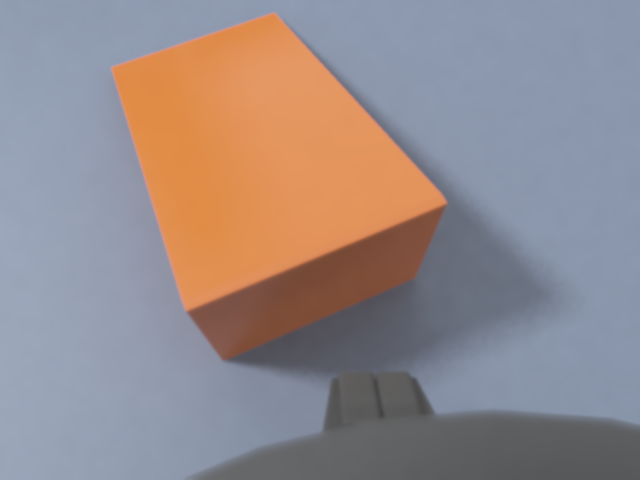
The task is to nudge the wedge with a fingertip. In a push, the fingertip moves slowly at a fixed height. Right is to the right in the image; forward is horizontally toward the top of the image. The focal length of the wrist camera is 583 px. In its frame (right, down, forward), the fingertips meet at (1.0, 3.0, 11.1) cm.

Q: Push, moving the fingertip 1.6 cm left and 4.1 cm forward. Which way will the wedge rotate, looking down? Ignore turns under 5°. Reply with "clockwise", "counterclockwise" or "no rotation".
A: no rotation
